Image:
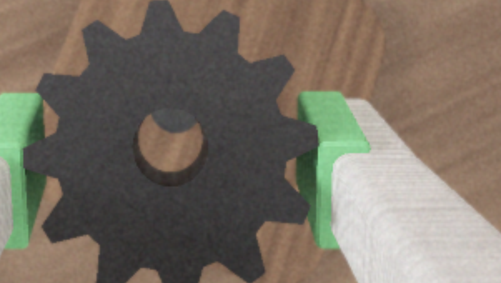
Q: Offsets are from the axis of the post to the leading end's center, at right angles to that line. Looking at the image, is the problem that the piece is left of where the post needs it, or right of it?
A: It's left of it.
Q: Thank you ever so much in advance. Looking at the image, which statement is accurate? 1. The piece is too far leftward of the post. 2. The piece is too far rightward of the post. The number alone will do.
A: 1
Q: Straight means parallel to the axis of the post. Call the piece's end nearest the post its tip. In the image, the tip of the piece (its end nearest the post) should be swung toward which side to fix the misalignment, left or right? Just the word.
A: left
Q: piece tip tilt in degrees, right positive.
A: 2
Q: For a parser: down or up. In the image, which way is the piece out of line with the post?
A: down
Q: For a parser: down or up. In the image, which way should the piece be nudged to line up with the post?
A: up
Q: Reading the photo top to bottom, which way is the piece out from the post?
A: Toward the bottom
